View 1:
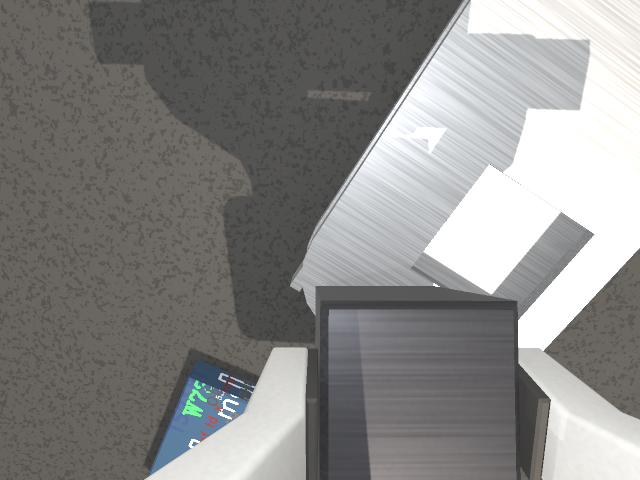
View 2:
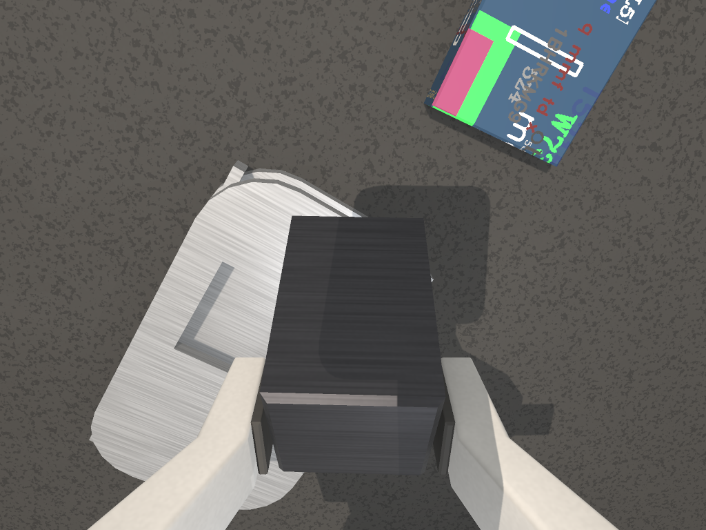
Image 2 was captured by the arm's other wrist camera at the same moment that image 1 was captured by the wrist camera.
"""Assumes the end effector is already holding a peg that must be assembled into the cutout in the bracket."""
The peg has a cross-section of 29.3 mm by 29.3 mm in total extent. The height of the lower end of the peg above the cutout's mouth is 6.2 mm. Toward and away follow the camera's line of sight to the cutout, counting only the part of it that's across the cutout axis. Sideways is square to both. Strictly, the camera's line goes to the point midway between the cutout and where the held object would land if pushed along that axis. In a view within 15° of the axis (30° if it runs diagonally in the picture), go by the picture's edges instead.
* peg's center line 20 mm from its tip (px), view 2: (355, 324)
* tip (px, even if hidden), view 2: (357, 260)
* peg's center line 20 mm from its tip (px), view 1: (389, 363)
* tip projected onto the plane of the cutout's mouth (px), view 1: (373, 332)
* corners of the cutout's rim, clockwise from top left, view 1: (489, 163), (594, 234), (509, 330), (410, 268)
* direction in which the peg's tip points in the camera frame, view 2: [0.03, -0.71, 0.71]

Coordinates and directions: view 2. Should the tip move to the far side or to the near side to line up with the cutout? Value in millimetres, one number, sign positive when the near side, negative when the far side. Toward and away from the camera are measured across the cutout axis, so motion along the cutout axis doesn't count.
-26
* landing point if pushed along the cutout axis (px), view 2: (355, 250)

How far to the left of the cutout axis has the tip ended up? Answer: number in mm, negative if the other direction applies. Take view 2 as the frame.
-26
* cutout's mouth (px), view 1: (500, 251)
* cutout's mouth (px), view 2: (248, 331)

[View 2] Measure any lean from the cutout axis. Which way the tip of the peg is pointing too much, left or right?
It points too much to the right.

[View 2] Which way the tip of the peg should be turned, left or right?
It should be turned to the left.

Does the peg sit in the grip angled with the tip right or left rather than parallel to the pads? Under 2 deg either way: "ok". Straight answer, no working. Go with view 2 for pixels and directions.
ok
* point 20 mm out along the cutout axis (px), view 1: (531, 286)
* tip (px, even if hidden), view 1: (374, 345)

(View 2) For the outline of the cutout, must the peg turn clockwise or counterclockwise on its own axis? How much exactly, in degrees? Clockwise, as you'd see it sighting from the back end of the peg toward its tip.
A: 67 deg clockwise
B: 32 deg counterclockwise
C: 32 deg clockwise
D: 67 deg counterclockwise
C

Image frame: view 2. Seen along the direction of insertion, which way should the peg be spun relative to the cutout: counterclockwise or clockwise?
It should be spun clockwise.
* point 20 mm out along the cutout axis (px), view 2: (237, 375)

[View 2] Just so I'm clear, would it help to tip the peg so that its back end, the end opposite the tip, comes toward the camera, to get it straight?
Yes

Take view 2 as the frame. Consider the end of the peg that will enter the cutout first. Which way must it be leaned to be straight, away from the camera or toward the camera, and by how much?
Away from the camera, 22°

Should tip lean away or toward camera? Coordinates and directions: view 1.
toward

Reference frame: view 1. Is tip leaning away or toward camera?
away
